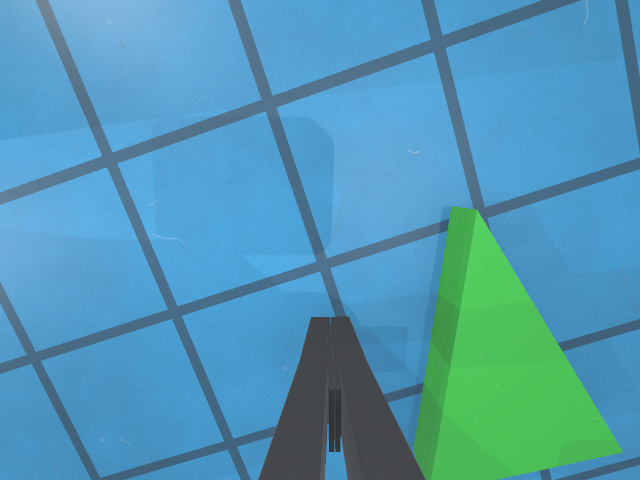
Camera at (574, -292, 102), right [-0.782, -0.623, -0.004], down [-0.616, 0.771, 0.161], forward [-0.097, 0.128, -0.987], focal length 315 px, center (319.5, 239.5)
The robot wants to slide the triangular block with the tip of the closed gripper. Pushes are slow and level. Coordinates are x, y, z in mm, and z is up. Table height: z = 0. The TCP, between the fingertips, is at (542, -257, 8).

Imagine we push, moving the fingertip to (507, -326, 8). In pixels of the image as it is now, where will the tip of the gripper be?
(566, 240)

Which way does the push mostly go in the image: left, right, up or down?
right

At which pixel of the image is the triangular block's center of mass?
(494, 377)

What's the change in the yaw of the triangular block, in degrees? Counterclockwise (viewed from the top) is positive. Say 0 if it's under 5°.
-40
